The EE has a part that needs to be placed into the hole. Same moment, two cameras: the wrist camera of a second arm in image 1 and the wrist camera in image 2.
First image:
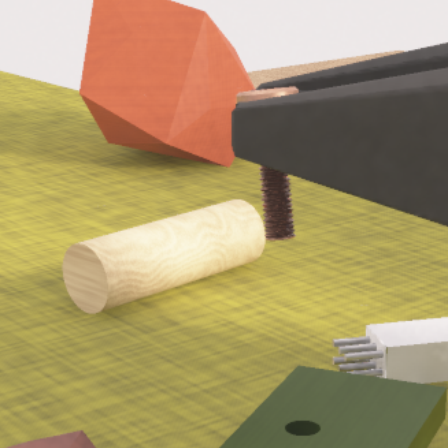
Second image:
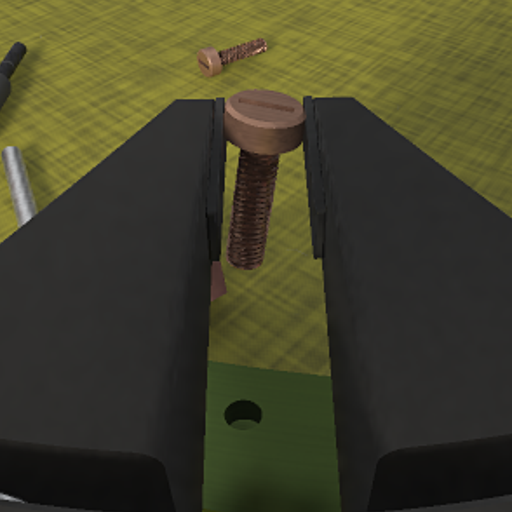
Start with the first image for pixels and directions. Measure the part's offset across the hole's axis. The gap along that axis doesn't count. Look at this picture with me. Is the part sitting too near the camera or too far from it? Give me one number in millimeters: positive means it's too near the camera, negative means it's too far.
-2.1 mm
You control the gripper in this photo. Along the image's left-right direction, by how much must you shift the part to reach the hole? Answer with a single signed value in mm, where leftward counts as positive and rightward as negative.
-4.3 mm
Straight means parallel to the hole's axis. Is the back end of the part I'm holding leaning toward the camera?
No.
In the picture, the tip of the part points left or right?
right
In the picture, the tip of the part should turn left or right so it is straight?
left
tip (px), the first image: (280, 238)
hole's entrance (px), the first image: (302, 428)
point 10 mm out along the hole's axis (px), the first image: (303, 381)
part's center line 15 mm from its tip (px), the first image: (273, 157)
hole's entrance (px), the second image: (243, 414)
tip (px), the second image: (244, 259)
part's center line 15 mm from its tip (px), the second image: (255, 180)
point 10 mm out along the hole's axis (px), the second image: (241, 385)
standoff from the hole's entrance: 38.2 mm
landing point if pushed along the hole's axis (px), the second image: (250, 395)
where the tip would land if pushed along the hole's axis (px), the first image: (280, 423)
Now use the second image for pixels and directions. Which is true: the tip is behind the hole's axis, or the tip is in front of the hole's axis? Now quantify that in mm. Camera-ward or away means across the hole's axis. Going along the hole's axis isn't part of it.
behind, 4.5 mm
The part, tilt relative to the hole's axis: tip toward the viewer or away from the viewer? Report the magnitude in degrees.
toward, 6 deg
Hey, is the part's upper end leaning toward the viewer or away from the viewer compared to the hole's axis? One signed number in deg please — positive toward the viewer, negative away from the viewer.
-6
